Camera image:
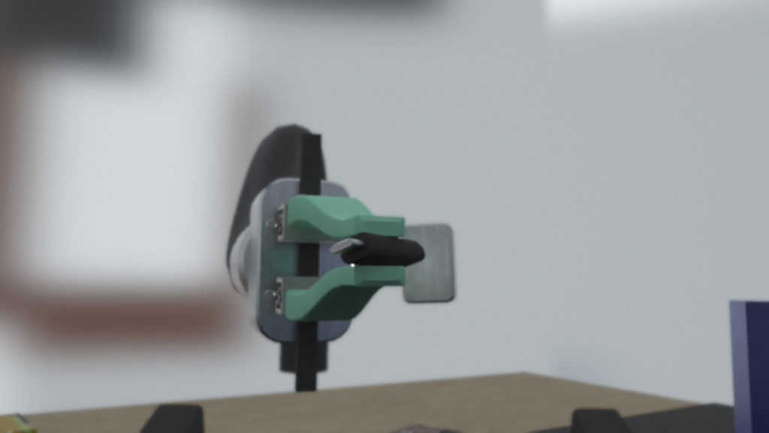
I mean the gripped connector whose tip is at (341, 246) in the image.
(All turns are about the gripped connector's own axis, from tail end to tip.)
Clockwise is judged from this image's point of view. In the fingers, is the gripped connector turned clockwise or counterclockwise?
Counterclockwise
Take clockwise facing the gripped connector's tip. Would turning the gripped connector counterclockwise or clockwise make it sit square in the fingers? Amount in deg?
Clockwise, 19°
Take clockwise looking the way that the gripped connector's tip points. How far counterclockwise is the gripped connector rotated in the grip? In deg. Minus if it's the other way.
-19
